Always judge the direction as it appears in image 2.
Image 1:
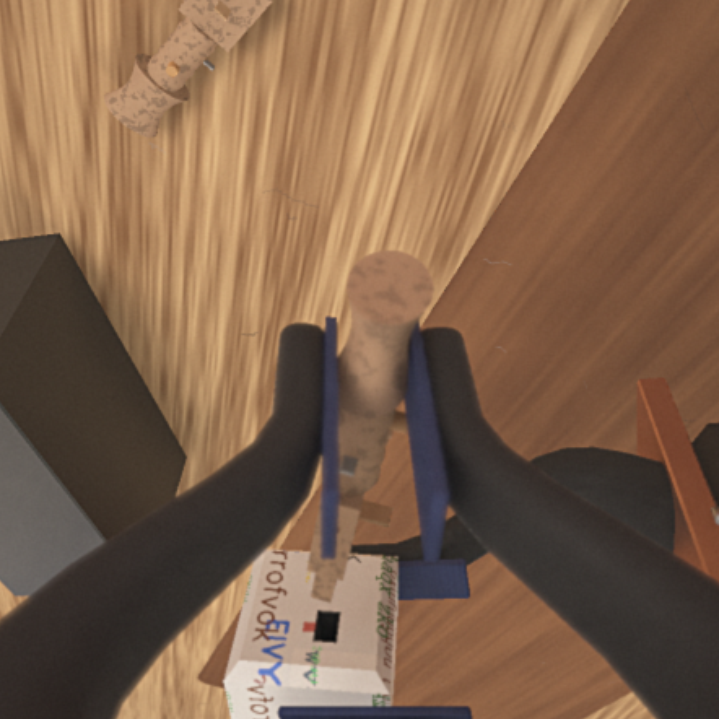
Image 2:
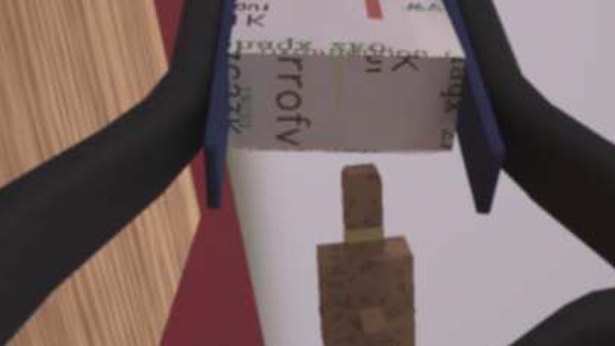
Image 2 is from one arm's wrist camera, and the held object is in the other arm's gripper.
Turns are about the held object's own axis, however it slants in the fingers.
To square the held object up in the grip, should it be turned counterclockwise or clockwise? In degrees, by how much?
clockwise, 13 deg
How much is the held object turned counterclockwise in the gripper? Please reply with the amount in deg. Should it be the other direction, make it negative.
+13
